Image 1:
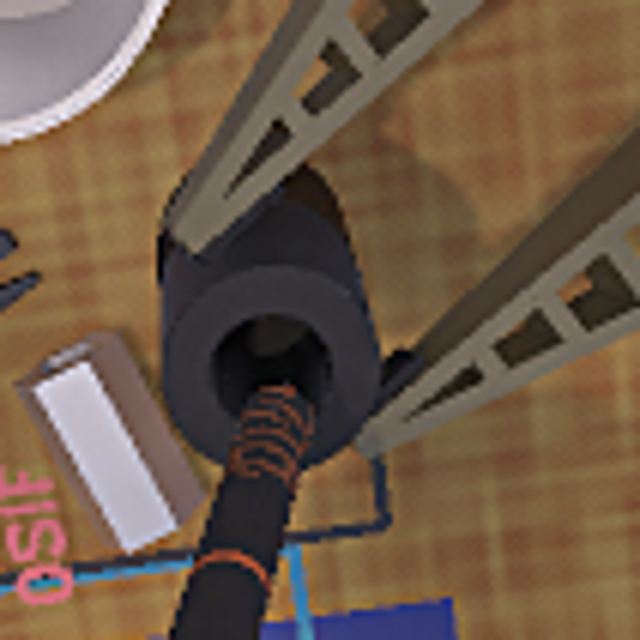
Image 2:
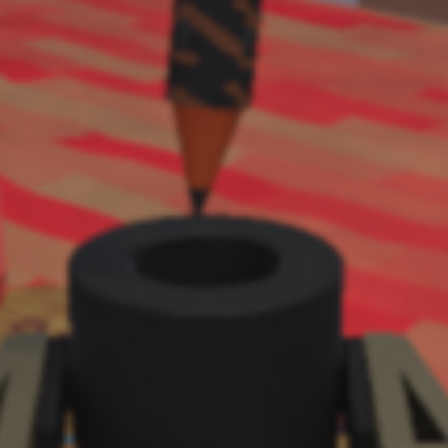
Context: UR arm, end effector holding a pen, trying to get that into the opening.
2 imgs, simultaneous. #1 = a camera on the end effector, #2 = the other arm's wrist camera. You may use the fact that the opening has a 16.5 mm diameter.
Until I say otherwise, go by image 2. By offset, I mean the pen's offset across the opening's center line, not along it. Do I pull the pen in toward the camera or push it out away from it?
Push it out away from the camera, 2 mm.
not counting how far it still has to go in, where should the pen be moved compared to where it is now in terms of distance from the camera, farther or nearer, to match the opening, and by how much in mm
farther, 2 mm
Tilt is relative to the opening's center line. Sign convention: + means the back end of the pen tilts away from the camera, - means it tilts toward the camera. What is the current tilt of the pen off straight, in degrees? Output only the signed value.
+8
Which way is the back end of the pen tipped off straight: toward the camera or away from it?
The back end is tipped away from the camera.
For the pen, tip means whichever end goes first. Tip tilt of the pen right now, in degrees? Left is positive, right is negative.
+6°
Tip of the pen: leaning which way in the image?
Left
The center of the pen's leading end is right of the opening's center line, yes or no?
no
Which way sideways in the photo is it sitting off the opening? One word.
left
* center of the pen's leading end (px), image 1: [287, 386]
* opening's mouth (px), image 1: [271, 374]
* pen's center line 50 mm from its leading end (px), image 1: [241, 544]
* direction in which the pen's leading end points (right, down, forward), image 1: [0.16, -0.51, 0.85]
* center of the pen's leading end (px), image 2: [196, 214]
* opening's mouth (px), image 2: [205, 258]
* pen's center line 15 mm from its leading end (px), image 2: [210, 76]
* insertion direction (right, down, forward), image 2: [0.00, 0.95, 0.31]
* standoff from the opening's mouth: 6 mm
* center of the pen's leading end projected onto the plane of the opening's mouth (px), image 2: [197, 263]
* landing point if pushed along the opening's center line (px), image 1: [285, 371]
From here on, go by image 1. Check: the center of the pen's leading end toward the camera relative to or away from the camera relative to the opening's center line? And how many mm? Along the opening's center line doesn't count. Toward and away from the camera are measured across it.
0 mm
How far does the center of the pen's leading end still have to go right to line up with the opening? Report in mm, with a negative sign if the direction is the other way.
-2
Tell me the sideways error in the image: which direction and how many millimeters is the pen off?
Right, 2 mm
